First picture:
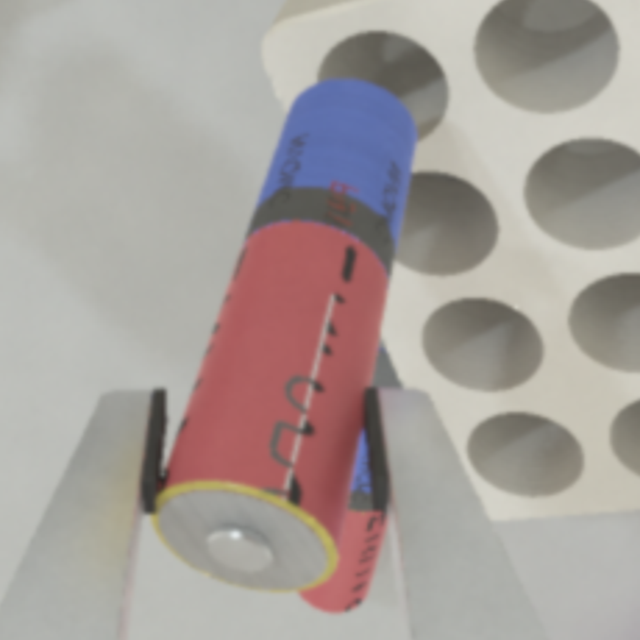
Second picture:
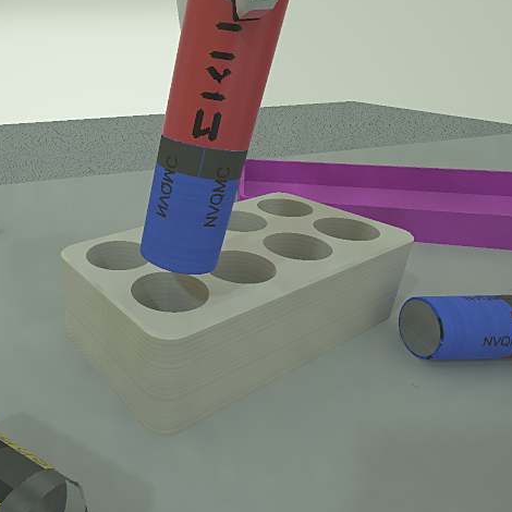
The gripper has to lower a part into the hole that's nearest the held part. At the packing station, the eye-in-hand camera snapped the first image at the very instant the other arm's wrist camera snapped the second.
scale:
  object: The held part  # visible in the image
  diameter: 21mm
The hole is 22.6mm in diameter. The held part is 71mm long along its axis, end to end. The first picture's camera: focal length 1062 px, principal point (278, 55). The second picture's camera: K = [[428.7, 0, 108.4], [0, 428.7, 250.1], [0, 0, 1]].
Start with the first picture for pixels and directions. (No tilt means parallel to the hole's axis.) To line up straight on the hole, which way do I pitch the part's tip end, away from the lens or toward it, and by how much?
Away from the lens, 9°
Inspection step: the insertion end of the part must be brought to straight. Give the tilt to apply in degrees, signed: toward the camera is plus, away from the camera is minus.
-9°
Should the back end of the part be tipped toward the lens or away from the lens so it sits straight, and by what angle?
Toward the lens, 9°
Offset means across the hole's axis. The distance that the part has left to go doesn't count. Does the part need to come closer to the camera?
Yes.
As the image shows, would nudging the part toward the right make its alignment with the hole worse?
No
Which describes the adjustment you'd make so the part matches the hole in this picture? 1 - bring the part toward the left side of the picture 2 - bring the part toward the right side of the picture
2
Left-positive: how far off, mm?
3 mm
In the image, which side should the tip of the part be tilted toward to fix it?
Right
